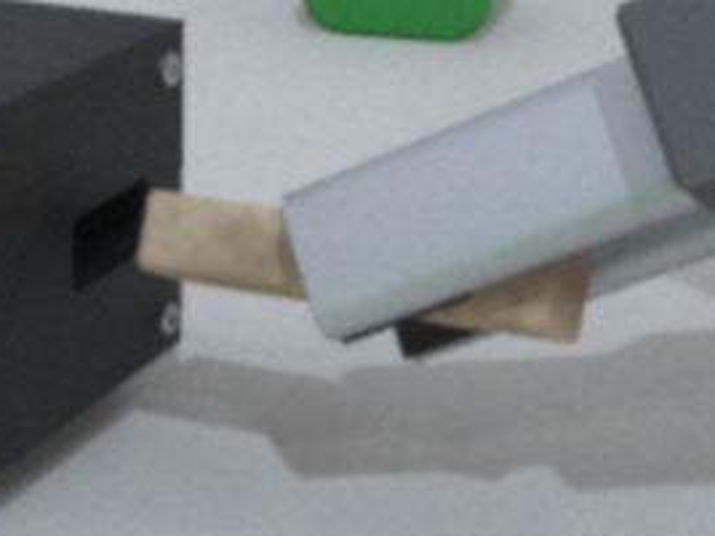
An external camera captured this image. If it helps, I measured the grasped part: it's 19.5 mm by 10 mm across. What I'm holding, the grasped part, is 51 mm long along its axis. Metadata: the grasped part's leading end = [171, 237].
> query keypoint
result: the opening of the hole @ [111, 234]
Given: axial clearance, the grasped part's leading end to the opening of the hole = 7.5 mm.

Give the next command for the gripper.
Swing the grasped part's tail end 3 degrees toward the camera, pivoting on its tip. Roll it 25 degrees counterclockwise, as seen from its tail end. Shift the grasped part 1.0 mm down in the image and 2.2 mm toward the camera. Then slide it straight in.
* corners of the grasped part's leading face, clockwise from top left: [149, 192], [203, 213], [191, 280], [136, 263]
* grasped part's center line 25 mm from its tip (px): [356, 265]
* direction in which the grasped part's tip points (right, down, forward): [-0.87, -0.16, 0.46]
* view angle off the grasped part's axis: 67 degrees
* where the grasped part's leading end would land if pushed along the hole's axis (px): [120, 228]
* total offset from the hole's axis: 2.4 mm
